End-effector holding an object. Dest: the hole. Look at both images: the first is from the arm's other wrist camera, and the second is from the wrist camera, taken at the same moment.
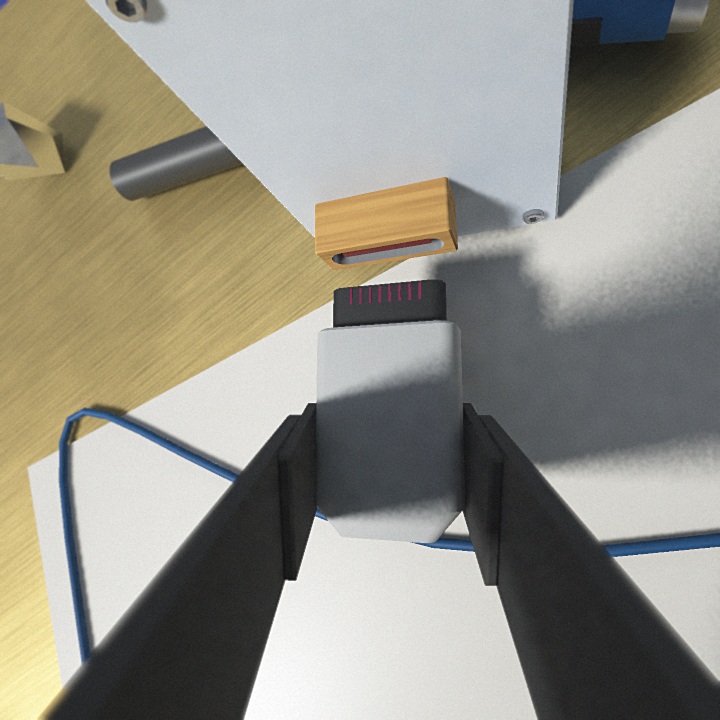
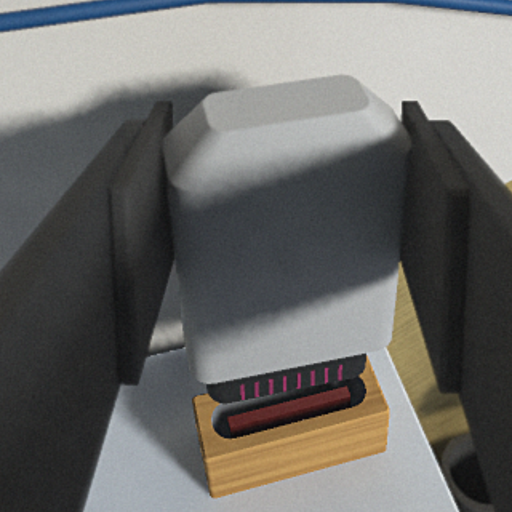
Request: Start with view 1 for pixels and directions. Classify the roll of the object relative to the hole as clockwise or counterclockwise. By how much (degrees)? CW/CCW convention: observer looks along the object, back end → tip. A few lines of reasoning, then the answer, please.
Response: Across its tip, its midline runs from x=335, y=292 to x=445, y=282
Matched to the hole, that would run from x=335, y=292 to x=444, y=281
So it's rolled about 2° clockwise
So: clockwise, 2°
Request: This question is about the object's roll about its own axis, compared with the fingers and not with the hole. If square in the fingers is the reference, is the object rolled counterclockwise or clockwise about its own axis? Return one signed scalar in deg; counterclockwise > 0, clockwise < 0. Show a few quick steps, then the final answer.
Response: Across its tip, its midline runs from x=335, y=292 to x=445, y=282
Square in the fingers, that would run from x=331, y=288 to x=445, y=286
So it's rolled about 14° counterclockwise
So: 14
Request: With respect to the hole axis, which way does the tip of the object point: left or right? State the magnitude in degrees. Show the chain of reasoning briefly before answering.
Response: Tip at x=388, y=287
50 mm back along its center line: x=389, y=530
If it were straight, that would be at x=394, y=533
The difference has a component of 5.8 px left
At about 5.13 px/mm, that's 5.8 / 5.13 = 1.1 mm
Its back end leans asin(1.1 / 50) = 1° that way, so its tip points right
So: right, 1°
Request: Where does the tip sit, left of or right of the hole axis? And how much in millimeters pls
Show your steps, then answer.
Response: Tip at x=388, y=287, hole at x=386, y=252
Gap along the axis ≈ 8.1 mm
Pushed straight in, it lands at x=387, y=252
Its miss has a component of 0.9 px right
Scale that way ≈ 4.62 px/mm
Offset = 0.9 / 4.62 = 0.2 mm
So: right, 0.2 mm
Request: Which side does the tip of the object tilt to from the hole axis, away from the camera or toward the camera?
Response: toward
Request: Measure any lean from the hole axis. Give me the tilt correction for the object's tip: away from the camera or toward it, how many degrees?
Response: Away from the camera, 4°
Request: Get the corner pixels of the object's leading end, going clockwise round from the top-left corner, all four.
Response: x=330, y=288, x=443, y=277, x=446, y=286, x=339, y=295
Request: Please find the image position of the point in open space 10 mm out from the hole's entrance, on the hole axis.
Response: x=387, y=295
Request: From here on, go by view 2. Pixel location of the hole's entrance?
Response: x=289, y=403
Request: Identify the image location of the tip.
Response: x=286, y=374
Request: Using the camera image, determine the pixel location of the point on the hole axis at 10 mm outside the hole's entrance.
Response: x=287, y=367
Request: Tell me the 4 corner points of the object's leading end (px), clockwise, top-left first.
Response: x=204, y=373, x=357, y=343, x=369, y=375, x=211, y=408
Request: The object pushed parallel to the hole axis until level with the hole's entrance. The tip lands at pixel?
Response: x=288, y=404
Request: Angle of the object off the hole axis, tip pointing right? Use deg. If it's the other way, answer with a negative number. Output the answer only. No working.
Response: -1
